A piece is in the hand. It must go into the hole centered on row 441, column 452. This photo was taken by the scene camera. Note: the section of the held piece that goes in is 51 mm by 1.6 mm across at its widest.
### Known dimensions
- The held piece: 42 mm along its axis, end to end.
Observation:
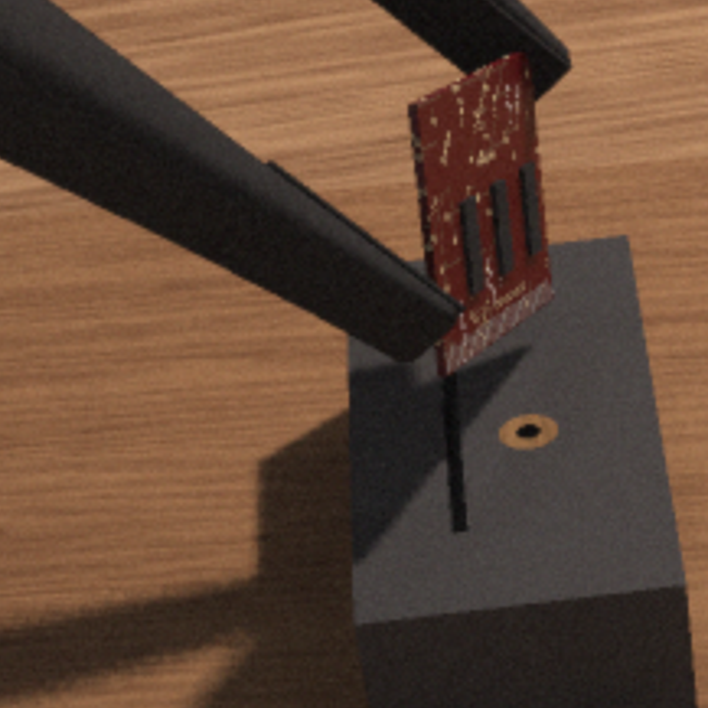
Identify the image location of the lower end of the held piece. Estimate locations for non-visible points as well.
[498, 336]
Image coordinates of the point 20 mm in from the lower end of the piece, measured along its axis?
[485, 216]
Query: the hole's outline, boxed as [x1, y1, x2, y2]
[439, 355, 467, 533]
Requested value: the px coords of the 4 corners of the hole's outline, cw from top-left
[439, 357], [454, 355], [467, 531], [450, 533]
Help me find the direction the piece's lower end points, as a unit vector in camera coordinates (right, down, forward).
[0.09, 0.92, 0.39]
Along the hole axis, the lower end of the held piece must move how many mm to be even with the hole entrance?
14.1 mm
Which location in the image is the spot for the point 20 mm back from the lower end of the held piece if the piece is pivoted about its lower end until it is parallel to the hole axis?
[483, 230]
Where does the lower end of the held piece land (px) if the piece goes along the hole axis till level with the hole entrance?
[507, 408]
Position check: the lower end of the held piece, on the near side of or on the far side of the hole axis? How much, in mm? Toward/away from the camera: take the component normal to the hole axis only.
Far side, 7.5 mm
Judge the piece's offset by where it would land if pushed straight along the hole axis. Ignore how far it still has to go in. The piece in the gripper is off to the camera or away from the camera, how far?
Away from the camera, 7.5 mm.
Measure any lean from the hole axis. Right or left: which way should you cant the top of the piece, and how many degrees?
Left, 2 degrees
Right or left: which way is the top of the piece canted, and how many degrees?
Right, 2 degrees
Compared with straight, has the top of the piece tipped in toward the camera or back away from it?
It has tipped 19 degrees back away from the camera.
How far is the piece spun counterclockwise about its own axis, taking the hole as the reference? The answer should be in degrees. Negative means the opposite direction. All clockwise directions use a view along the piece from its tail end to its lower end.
-21
